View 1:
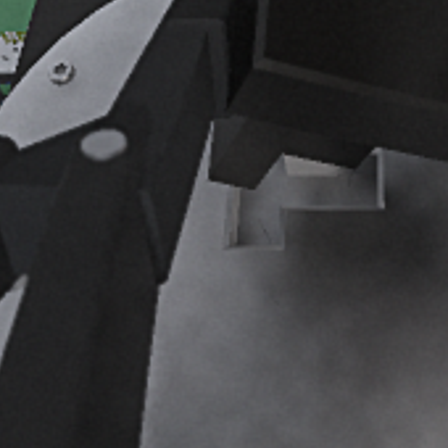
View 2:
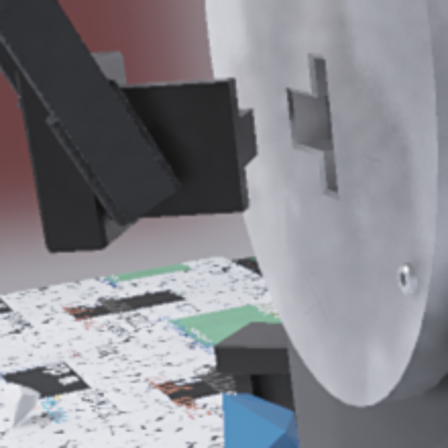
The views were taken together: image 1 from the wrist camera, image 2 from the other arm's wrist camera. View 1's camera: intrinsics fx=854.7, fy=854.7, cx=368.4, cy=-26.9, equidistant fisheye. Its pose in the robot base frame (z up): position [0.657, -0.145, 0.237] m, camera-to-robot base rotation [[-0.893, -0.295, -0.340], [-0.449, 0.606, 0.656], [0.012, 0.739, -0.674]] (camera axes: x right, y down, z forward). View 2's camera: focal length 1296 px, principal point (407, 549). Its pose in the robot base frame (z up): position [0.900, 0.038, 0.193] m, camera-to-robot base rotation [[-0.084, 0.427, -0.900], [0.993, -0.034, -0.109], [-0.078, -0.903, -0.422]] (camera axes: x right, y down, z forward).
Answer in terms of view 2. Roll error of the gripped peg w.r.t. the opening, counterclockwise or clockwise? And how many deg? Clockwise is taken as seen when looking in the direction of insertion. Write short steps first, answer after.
Across its leading end, its midline runs from (239, 75) to (253, 201)
Matched to the opening, that would run from (239, 75) to (253, 201)
So it's rolled about 0°
Final answer: 0°
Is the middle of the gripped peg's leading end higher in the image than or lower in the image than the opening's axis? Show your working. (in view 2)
Leading end at (246, 139), opening at (309, 123)
Gap along the axis ≈ 15.4 mm
Pushed straight in, it lands at (313, 130)
Its miss has a component of 7.8 px down in the image
Scale that way ≈ 4.76 px/mm
Offset = 7.8 / 4.76 = 1.6 mm
Final answer: lower
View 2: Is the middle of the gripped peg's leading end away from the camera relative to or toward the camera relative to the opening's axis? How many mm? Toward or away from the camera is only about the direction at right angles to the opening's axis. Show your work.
View 2: leading end at (246, 139), opening at (309, 123)
View 1: leading end at (286, 129), opening at (305, 178)
Let g be the gap along the axis, d the offset away from view 2's camera, and s the offset downward in view 2
s ≈ 1.6 mm
In view 2 it looks 14.1 mm out along the axis: 0.95 g + 0.31 d = 14.1
In view 1 it looks -2.0 mm across the axis (right is positive): 1.0 d + 0.04 s = -2.0
Solving: g = 15.5 mm, d = -2.1 mm
Final answer: toward, 2.1 mm
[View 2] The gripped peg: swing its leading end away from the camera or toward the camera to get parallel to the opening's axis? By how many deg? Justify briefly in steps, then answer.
If it were straight, the gripped peg would be seen about 75° from end-on
It's seen about 100° from end-on
Its tail end leans 100 - 75 = 25° away from the camera, so its leading end points toward the camera
Final answer: away, 25°
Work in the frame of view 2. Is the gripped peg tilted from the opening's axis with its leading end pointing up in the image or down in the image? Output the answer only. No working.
down
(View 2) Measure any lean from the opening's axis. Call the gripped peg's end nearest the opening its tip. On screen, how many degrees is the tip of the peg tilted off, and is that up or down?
4°, down
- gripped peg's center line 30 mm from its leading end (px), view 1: (354, 35)
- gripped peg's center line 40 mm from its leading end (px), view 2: (66, 150)
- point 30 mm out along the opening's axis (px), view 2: (177, 140)
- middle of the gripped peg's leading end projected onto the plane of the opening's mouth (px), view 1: (293, 172)
